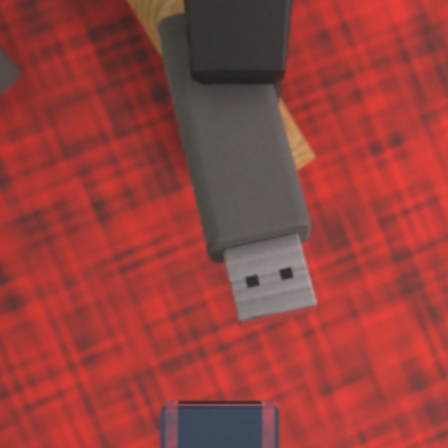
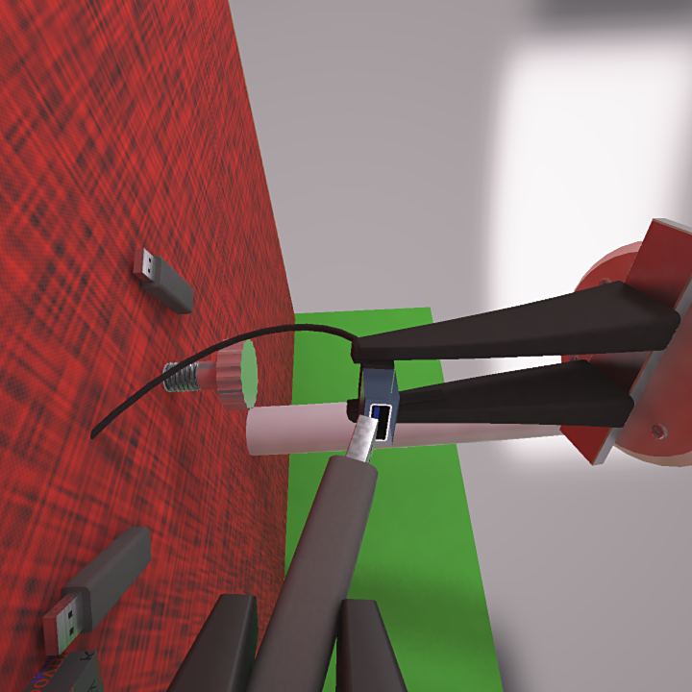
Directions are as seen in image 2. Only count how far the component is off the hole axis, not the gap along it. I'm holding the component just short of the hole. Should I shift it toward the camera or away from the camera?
I should shift it away from the camera.
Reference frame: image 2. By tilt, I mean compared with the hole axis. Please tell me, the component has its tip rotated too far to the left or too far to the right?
Too far to the right.
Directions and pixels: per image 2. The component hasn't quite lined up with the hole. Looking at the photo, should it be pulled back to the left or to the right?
It should be pulled back to the right.
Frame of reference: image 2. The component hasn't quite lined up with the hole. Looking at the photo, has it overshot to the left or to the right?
It has overshot to the left.
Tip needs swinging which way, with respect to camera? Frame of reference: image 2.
Away from the camera.
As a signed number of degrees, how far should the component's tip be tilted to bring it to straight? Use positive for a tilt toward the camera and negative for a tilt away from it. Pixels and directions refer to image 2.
-10°
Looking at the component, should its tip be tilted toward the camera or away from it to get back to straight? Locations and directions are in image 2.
away
